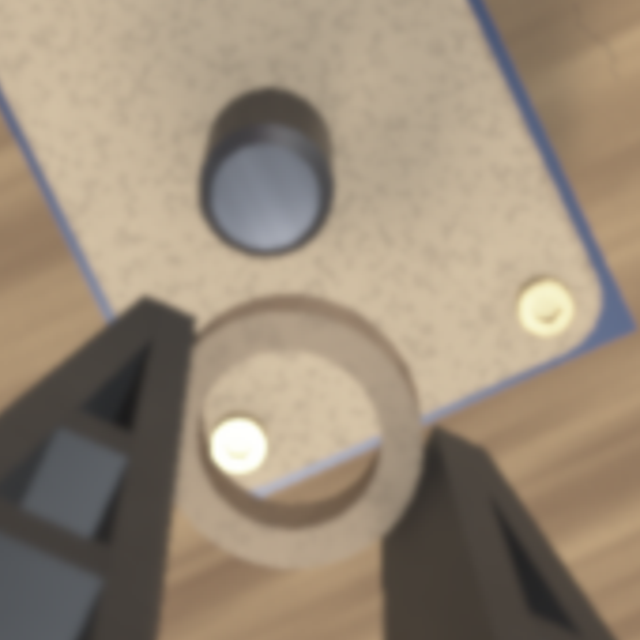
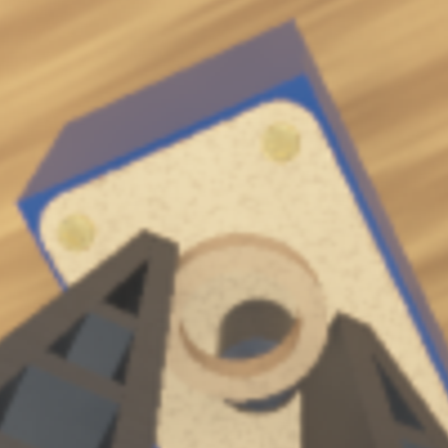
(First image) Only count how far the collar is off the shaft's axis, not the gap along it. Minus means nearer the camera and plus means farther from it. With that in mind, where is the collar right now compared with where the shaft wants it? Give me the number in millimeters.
+14.8 mm
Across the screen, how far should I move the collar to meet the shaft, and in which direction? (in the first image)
3.1 mm to the left
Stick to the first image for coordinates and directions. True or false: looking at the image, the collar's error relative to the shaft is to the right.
True
